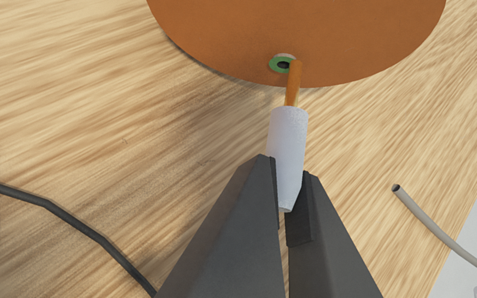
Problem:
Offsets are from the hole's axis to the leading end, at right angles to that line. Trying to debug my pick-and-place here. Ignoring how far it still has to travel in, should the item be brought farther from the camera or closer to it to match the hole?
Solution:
Farther
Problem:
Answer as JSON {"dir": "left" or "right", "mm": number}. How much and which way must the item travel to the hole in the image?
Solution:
{"dir": "left", "mm": 4}
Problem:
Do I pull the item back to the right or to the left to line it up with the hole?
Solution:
left
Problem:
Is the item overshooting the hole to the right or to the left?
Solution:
right
